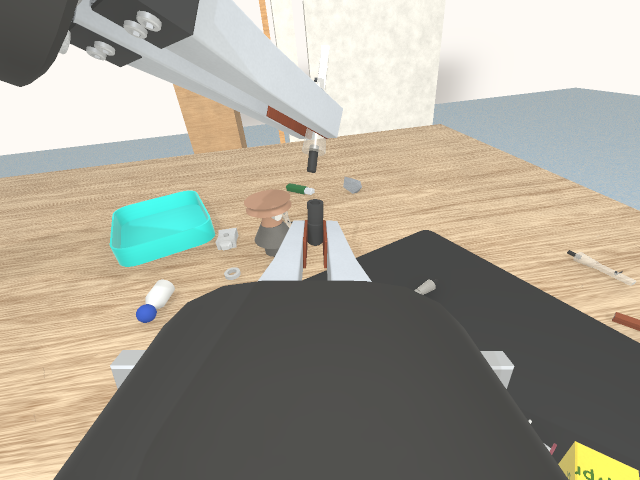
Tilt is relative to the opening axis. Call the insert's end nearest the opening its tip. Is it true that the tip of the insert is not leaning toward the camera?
No

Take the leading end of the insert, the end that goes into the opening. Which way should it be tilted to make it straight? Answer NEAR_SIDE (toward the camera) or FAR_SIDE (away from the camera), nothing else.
FAR_SIDE

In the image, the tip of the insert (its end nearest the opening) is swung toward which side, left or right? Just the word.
left

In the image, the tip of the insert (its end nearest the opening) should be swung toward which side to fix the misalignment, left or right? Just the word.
right

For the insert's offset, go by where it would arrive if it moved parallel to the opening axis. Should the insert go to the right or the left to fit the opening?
It should go to the right.
